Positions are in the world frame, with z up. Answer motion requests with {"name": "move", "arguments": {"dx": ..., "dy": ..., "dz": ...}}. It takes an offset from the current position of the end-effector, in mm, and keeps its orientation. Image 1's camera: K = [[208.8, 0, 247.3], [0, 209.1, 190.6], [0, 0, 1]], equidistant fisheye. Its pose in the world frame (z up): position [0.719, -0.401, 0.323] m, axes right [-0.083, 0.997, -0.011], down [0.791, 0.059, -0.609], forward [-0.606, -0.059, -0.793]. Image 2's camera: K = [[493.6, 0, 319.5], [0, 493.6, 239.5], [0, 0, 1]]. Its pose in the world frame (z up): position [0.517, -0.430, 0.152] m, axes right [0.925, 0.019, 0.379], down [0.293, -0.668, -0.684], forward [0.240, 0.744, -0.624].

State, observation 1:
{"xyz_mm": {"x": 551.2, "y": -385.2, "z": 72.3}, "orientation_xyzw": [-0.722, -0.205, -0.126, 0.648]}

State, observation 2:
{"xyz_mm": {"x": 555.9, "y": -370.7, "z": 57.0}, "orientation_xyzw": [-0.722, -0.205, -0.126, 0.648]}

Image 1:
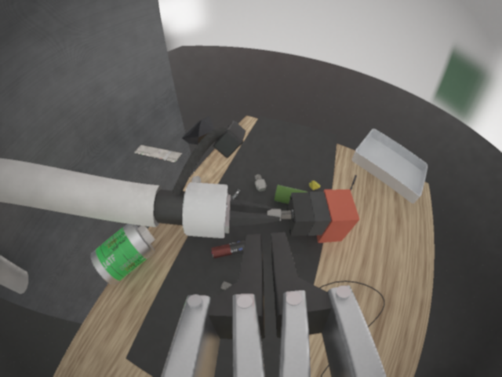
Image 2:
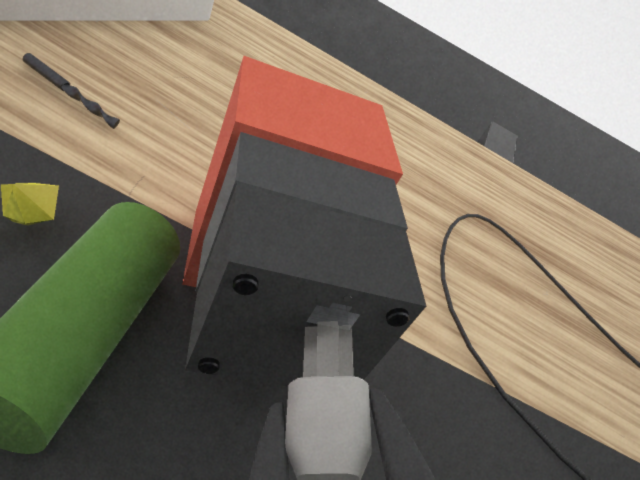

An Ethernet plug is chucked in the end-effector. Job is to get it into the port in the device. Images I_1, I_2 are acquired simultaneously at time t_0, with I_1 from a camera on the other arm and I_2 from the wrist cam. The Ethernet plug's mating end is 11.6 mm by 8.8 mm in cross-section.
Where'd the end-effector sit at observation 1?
{"x": 551.2, "y": -385.2, "z": 72.3}
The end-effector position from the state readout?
{"x": 555.9, "y": -370.7, "z": 57.0}
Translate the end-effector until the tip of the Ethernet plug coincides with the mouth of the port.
{"name": "move", "arguments": {"dx": -0.2, "dy": 2.2, "dz": 3.2}}
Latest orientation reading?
[-0.722, -0.205, -0.126, 0.648]
